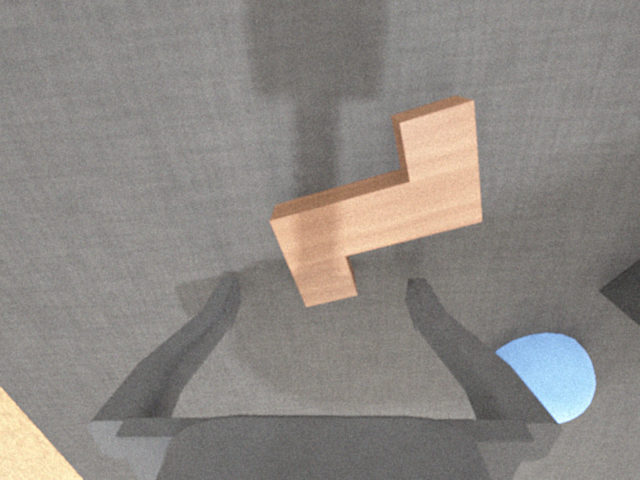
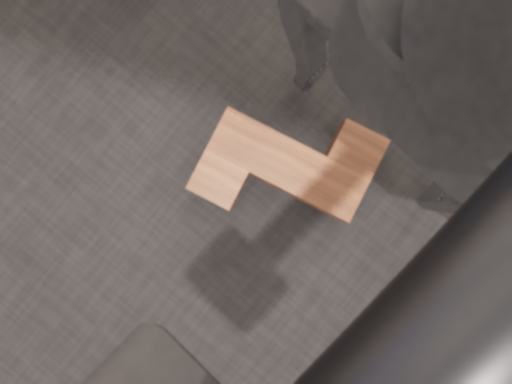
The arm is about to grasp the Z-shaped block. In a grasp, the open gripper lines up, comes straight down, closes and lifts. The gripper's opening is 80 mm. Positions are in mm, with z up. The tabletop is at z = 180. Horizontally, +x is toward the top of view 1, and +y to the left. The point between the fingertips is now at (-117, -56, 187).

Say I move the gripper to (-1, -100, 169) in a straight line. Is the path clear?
No
